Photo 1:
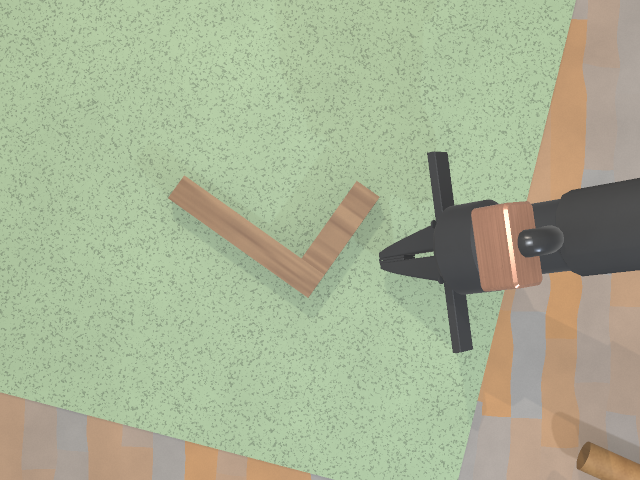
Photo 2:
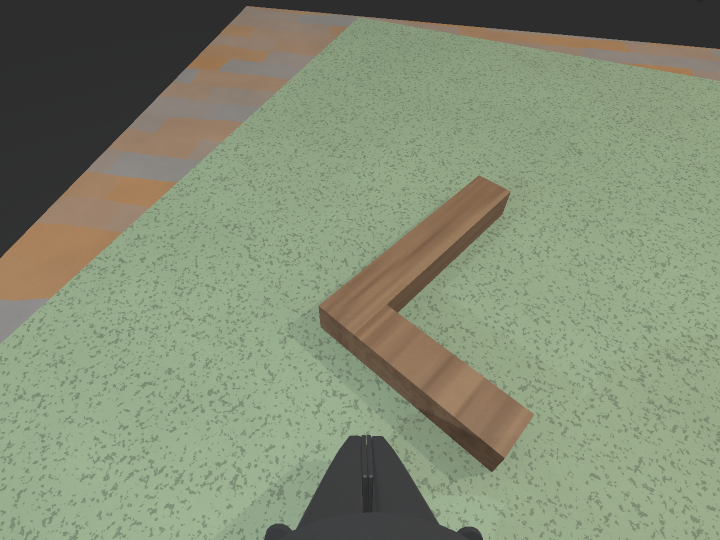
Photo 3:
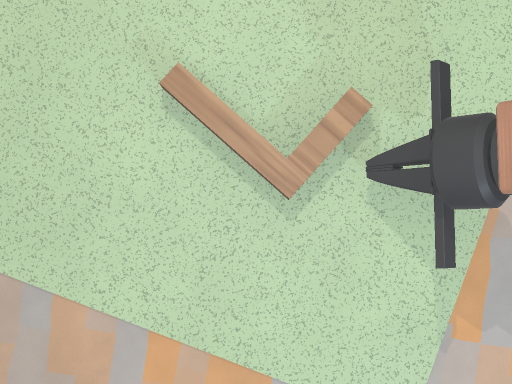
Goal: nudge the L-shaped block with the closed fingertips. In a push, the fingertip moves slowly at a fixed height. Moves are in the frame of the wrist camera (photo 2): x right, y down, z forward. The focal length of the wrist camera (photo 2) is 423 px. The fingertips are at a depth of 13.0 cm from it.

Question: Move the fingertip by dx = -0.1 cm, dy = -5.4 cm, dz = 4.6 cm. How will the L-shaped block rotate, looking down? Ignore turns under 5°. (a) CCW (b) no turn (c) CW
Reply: c

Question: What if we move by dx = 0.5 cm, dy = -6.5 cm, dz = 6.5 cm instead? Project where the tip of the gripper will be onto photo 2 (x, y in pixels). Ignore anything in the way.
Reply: [373, 253]

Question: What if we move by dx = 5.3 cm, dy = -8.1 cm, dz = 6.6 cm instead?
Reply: [477, 218]

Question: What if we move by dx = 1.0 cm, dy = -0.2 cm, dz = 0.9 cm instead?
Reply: [395, 437]

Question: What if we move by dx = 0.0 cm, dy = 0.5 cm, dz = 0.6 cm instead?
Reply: [365, 462]
